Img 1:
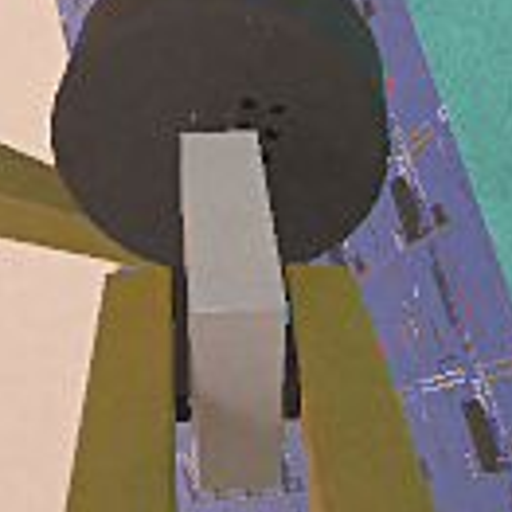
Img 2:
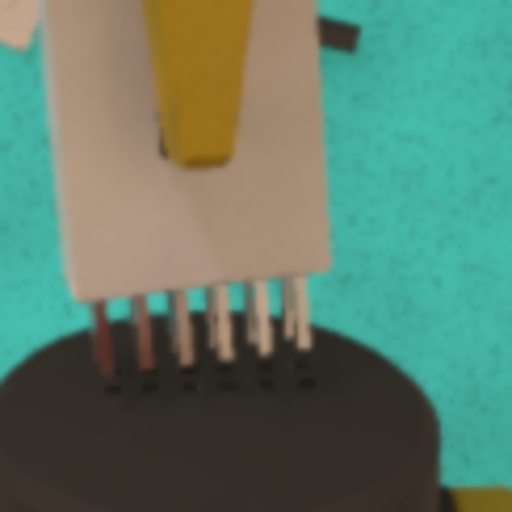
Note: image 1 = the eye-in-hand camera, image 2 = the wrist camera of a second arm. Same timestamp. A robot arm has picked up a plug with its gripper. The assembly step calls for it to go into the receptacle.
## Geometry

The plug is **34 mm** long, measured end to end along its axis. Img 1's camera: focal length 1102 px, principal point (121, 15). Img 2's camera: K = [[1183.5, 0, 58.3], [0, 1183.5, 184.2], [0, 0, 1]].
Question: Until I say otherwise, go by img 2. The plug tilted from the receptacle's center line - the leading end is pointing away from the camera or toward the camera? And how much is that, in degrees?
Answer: 7 degrees toward
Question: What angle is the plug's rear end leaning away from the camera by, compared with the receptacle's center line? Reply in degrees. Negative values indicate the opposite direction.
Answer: 7
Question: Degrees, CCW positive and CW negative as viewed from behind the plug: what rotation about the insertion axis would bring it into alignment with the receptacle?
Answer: -11°
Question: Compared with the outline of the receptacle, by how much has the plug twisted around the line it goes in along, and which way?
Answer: Anticlockwise, 11°.
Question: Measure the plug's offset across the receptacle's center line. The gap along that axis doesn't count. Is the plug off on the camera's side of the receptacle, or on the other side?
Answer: the camera's side
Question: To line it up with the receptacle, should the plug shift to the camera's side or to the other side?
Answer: the other side
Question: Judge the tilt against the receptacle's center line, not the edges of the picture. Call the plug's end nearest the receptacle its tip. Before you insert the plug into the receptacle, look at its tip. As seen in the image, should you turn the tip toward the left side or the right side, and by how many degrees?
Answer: The left side, 3 degrees
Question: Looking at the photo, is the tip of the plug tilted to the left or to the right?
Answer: To the right.
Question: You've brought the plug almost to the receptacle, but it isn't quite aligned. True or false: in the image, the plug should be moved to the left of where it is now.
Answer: False
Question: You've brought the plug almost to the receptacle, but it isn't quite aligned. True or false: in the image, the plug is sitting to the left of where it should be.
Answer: True
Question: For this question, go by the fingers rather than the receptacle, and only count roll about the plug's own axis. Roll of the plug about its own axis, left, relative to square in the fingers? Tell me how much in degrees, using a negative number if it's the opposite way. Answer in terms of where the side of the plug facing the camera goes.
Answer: 0
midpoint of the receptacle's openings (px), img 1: (248, 167)
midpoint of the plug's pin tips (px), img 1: (215, 177)
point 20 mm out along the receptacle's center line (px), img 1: (238, 282)
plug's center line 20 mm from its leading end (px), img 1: (227, 294)
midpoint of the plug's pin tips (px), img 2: (200, 353)
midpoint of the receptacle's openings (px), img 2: (208, 376)
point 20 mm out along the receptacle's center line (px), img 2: (204, 170)
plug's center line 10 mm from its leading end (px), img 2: (191, 244)
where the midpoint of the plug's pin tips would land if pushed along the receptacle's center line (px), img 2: (201, 396)
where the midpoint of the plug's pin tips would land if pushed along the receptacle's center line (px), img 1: (217, 155)
